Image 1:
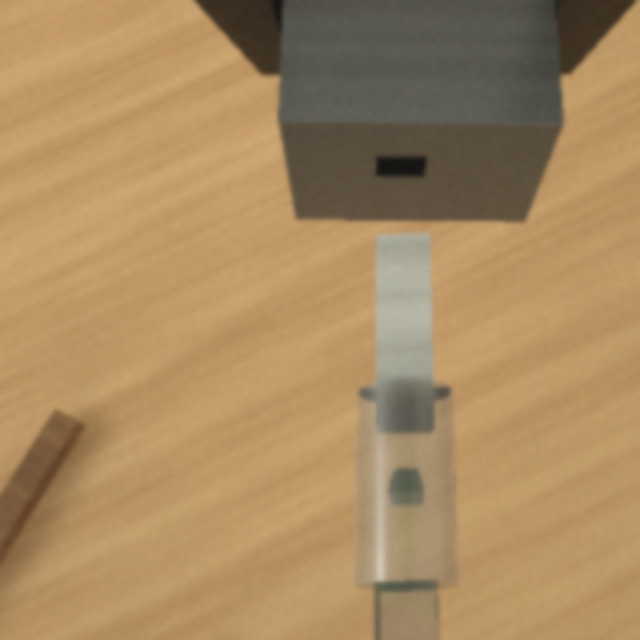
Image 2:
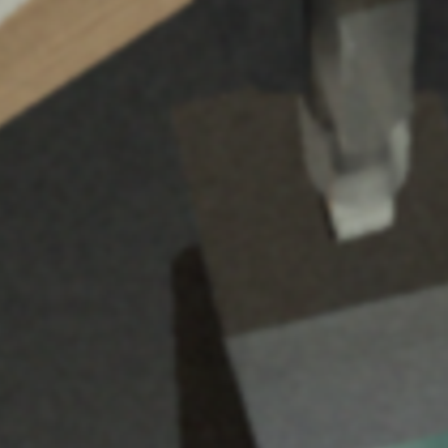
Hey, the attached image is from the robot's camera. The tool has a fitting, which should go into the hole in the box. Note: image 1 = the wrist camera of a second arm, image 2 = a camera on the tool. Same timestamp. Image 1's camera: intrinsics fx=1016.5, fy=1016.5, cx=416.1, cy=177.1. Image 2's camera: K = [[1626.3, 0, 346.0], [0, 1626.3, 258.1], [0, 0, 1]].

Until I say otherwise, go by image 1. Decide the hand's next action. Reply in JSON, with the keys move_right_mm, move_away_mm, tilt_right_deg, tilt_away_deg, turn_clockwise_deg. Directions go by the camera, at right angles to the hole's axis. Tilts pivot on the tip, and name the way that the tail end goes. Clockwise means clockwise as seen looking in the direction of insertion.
{"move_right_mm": -0.2, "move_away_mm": 3.6, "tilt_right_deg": 0, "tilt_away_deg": 2, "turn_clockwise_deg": 3}
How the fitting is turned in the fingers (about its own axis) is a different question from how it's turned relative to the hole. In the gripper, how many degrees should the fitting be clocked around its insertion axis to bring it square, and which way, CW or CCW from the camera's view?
16° CW
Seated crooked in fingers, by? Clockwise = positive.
-16°
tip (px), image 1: (403, 243)
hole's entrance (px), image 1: (400, 166)
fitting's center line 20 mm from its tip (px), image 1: (405, 467)
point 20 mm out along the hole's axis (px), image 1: (401, 367)
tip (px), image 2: (357, 209)
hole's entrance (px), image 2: (350, 209)
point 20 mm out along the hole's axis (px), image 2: (346, 124)
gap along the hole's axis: 9.4 mm
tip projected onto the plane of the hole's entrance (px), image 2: (358, 244)
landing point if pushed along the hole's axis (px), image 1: (403, 151)
